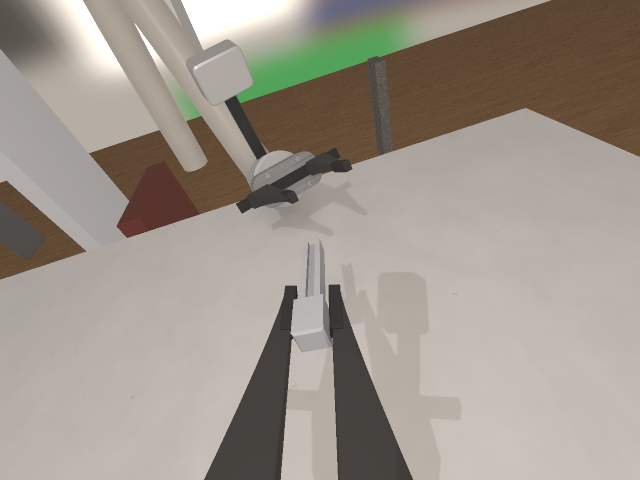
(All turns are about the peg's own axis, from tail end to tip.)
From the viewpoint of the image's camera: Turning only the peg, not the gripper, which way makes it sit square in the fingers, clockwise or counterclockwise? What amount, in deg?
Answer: 15° clockwise
